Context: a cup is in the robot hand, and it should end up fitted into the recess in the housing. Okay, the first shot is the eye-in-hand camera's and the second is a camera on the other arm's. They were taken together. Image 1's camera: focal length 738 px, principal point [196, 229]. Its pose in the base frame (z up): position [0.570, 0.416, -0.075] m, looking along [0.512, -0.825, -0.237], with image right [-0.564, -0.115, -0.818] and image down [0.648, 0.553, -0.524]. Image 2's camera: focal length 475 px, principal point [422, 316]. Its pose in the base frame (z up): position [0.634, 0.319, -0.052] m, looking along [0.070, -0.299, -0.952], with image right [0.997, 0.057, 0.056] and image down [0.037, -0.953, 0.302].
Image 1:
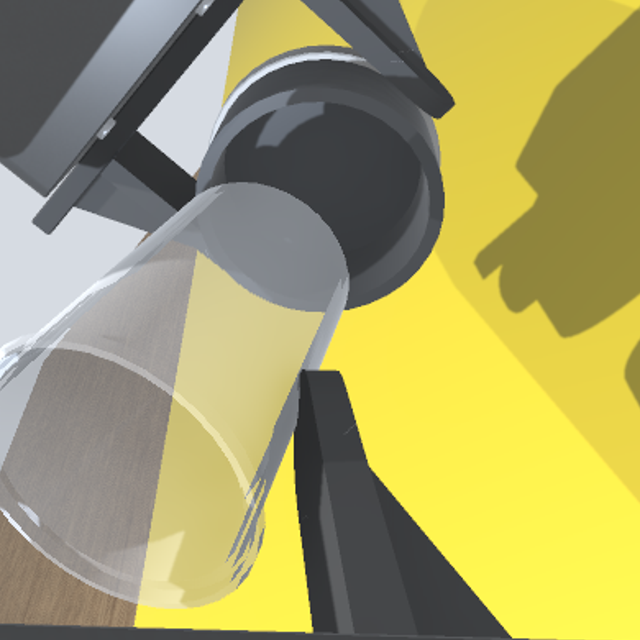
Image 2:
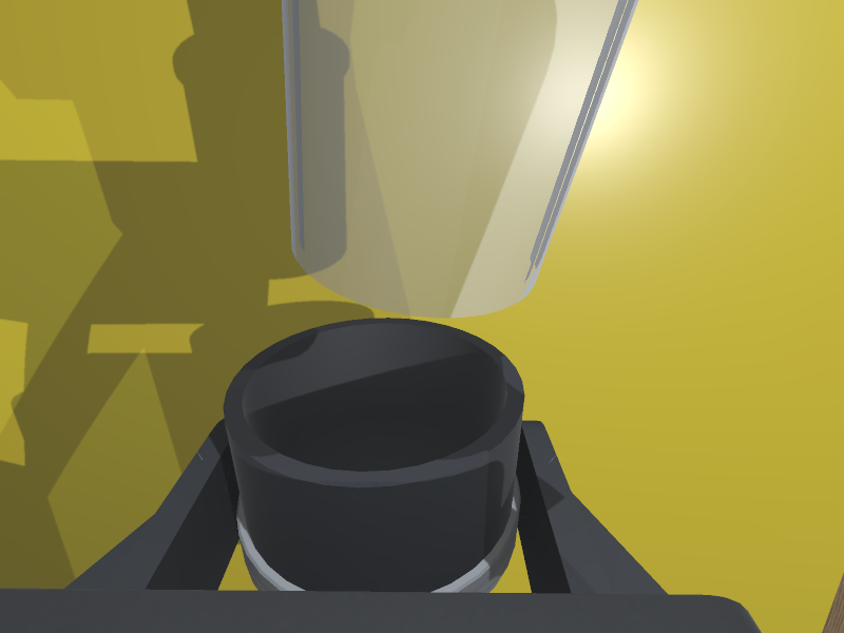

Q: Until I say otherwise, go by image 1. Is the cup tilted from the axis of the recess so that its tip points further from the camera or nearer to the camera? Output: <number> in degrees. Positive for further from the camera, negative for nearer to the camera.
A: -2
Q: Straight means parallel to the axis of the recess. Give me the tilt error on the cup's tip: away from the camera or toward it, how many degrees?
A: Toward the camera, 2°
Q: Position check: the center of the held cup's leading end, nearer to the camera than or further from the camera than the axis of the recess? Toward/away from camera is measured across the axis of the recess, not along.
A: further
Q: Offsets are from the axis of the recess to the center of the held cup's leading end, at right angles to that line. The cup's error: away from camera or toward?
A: Away from the camera.
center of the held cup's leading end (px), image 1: [254, 270]
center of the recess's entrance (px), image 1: [315, 208]
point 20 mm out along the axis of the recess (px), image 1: [311, 252]
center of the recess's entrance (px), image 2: [377, 379]
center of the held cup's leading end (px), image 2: [416, 247]
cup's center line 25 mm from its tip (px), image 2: [447, 49]
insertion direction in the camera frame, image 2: [-0.01, 0.91, 0.42]
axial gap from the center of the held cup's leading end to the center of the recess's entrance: 26.7 mm
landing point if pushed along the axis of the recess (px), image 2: [416, 401]
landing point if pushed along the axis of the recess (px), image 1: [269, 209]
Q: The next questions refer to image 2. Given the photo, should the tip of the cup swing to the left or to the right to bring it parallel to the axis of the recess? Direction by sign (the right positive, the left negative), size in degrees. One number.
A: 8
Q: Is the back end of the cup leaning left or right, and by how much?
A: Right, 8°
